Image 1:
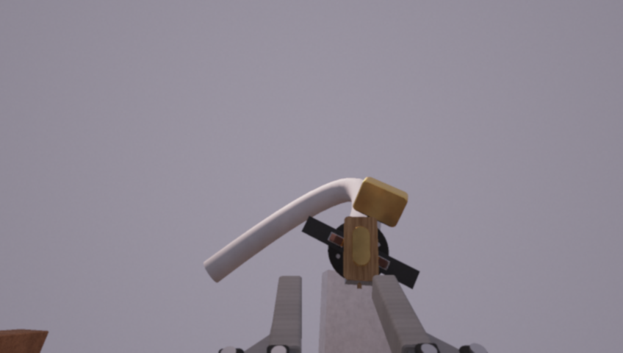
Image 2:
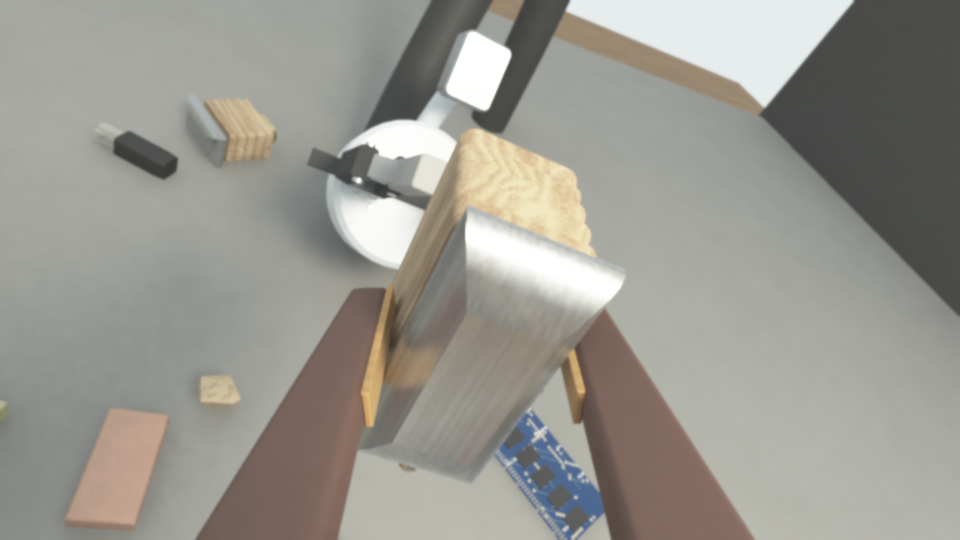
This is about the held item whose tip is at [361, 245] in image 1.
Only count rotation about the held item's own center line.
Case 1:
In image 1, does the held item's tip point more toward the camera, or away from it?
Toward
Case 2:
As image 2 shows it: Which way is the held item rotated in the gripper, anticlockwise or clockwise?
Clockwise
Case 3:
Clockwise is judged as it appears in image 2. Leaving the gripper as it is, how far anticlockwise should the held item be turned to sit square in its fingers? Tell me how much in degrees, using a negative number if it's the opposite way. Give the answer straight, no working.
24
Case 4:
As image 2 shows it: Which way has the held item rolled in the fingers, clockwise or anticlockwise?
Clockwise
